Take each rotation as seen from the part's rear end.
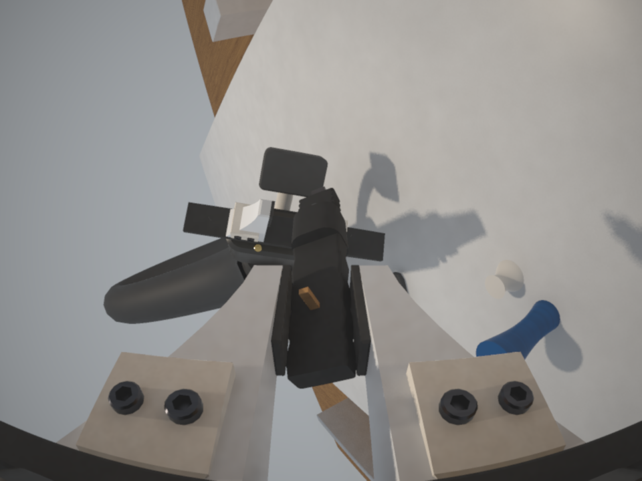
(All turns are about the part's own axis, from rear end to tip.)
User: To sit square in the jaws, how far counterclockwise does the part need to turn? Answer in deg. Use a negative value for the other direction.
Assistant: -24
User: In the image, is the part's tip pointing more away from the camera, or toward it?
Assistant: away
